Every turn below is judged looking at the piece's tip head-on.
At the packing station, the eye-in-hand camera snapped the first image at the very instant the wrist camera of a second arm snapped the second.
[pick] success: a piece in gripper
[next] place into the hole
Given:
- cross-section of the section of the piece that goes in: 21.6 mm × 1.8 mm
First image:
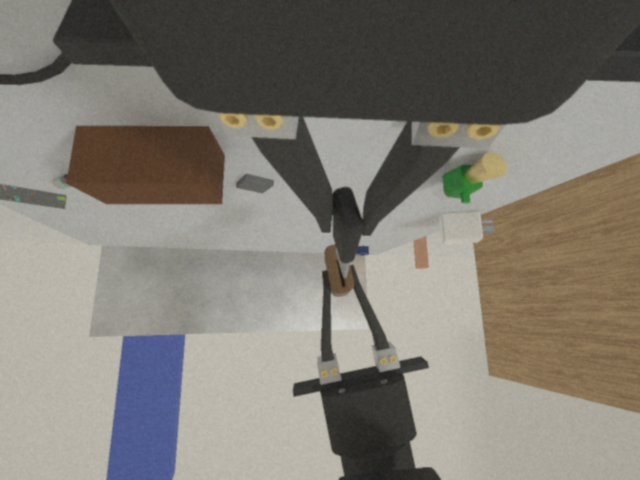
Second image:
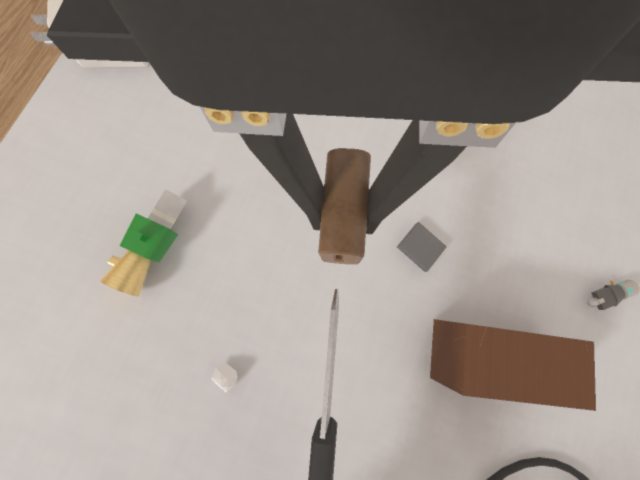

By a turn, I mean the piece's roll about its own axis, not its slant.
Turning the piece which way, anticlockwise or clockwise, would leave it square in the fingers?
Anticlockwise
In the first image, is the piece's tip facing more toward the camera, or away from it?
Away
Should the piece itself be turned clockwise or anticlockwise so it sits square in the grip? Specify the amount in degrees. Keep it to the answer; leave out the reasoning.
21 degrees anticlockwise
